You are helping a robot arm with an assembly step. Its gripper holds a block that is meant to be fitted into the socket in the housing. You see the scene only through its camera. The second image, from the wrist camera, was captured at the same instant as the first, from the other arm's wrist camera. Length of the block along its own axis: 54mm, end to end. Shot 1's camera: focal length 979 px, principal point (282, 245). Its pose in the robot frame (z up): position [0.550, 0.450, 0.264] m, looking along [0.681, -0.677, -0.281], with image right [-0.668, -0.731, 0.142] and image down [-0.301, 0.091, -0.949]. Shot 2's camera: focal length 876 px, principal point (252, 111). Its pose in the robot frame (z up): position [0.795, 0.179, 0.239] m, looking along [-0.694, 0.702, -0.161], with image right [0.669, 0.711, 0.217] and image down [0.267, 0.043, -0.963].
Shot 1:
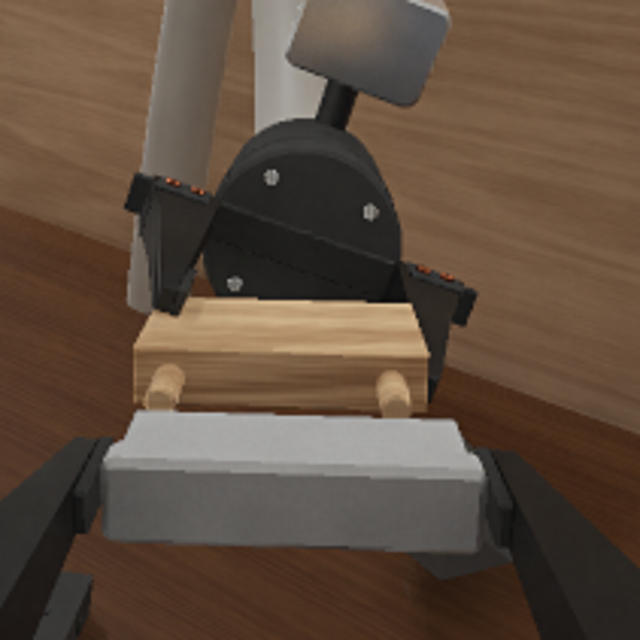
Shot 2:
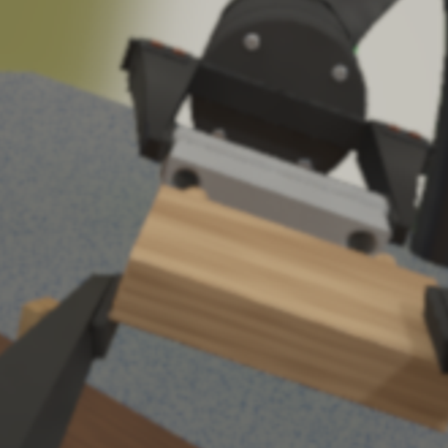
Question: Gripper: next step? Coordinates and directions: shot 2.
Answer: Move the block 4 mm left and 1 mm to the far side. Then slide it straight in.
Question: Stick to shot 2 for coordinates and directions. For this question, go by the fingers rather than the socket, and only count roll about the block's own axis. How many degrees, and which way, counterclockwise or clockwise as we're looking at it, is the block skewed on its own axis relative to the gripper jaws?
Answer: 18 degrees clockwise
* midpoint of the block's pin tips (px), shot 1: (277, 407)
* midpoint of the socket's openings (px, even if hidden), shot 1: (294, 445)
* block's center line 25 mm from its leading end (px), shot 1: (281, 363)
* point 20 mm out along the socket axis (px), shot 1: (296, 403)
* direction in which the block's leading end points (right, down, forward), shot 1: [-0.03, 0.22, -0.98]
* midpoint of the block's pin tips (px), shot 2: (289, 232)
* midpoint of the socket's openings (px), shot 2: (273, 214)
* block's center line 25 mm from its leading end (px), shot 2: (289, 277)
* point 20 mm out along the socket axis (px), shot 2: (271, 245)
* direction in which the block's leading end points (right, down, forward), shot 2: [0.04, -0.22, 0.97]
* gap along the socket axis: 13 mm
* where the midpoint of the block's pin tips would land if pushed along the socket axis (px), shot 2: (289, 213)
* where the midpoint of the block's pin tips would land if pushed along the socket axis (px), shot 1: (275, 435)
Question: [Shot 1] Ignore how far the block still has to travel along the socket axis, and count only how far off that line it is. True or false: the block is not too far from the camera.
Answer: True
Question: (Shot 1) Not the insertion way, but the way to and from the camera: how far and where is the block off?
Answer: 2 mm too close to the camera
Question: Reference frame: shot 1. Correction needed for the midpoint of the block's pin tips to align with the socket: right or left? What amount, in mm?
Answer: right, 4 mm
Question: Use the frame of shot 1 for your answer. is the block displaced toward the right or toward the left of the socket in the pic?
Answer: toward the left
